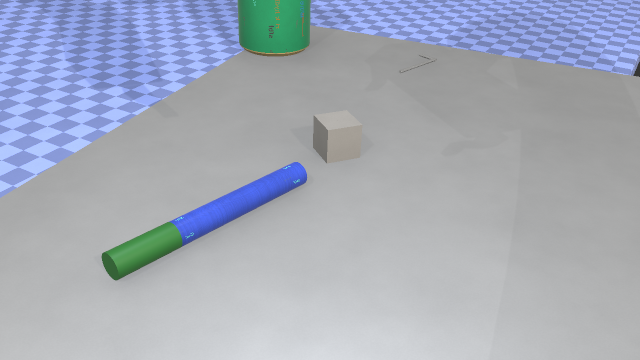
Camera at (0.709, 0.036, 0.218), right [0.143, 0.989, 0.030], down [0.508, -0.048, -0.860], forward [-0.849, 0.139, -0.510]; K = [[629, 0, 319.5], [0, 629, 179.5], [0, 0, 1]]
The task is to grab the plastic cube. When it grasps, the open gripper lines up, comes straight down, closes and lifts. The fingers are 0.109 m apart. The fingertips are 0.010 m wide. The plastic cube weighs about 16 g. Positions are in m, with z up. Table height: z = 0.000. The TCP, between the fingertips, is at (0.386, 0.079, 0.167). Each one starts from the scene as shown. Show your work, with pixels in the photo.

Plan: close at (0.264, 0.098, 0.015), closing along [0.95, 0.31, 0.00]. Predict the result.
Open fingertips: (282, 85) and (342, 139)
Their height above the table: 0.015 m
Way in: a finger hits the plastic cube at (352, 126).
Answer: A finger hits the plastic cube on the way in.

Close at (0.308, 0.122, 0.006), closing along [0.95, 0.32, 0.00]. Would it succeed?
Open fingertips: (317, 115) and (389, 178)
Their height above the table: 0.006 m
Way in: clear.
The fingers overlap it by 0.020 m from their tips.
Width at the pads: 0.026 m
Once gripped, the pads press on it head-on.
Weight: about 16 g
Center of mass: (336, 136), 0.011 m horizontally from the middle of where it's gripped
The pads can hold that.
Answer: Yes

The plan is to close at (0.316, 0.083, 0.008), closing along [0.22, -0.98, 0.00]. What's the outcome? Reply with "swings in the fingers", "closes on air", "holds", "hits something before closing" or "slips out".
Open fingertips: (221, 161) and (367, 139)
Their height above the table: 0.008 m
Way in: clear.
The fingers overlap it by 0.018 m from their tips.
Width at the pads: 0.025 m
Once gripped, the pads press on it head-on.
Weight: about 16 g
Center of mass: (336, 136), 0.002 m horizontally from the middle of where it's gripped
The pads can hold that.
Answer: holds

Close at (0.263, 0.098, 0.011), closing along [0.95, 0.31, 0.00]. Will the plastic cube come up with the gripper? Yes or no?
Open fingertips: (282, 88) and (342, 142)
Their height above the table: 0.011 m
Way in: a finger hits the plastic cube at (352, 125).
Answer: No

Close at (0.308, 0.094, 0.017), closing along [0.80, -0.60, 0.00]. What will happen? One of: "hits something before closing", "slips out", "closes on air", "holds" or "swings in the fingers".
Open fingertips: (270, 163) and (345, 105)
Their height above the table: 0.017 m
Way in: clear.
The fingers overlap it by 0.009 m from their tips.
They meet a corner or a slope.
That's too steep for friction to hold.
Answer: slips out

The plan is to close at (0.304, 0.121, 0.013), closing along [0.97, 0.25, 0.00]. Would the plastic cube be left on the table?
Open fingertips: (318, 104) and (381, 168)
Their height above the table: 0.013 m
Way in: clear.
The fingers overlap it by 0.013 m from their tips.
Width at the pads: 0.025 m
Once gripped, the pads press on it head-on.
Weight: about 16 g
Center of mass: (336, 136), 0.011 m horizontally from the middle of where it's gripped
The pads can hold that.
Answer: No.
